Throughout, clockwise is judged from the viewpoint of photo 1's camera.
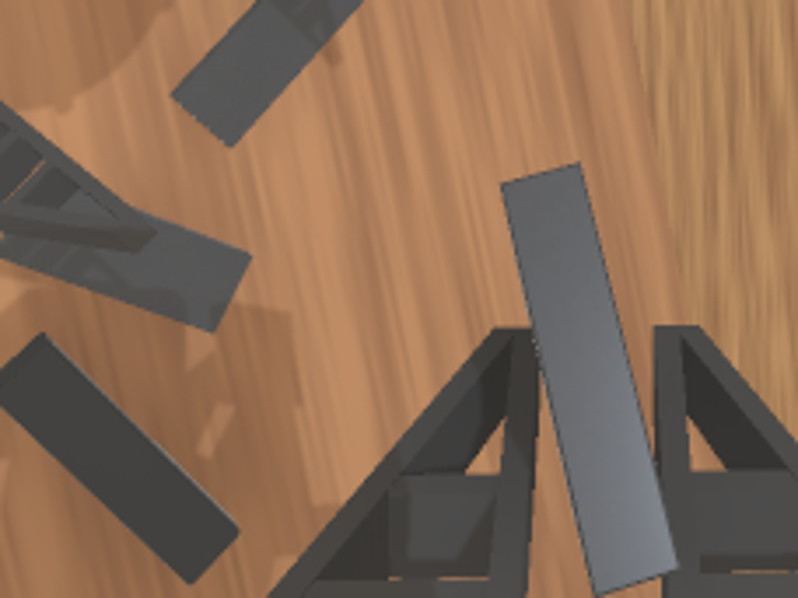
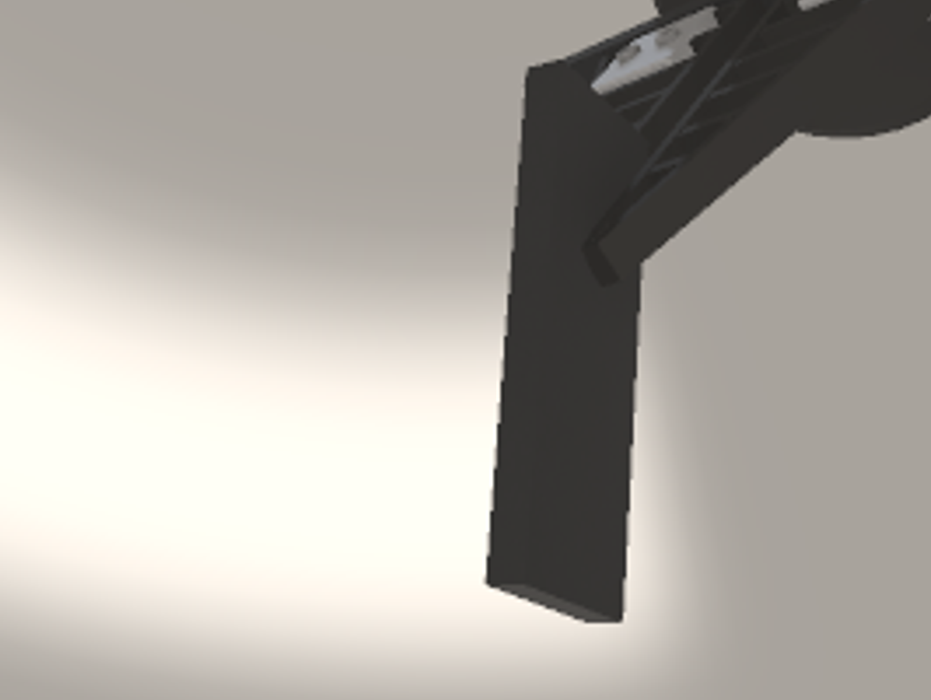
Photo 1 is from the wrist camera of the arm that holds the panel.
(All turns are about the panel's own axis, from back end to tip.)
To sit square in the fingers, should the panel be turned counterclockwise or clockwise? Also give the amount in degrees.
clockwise, 15°
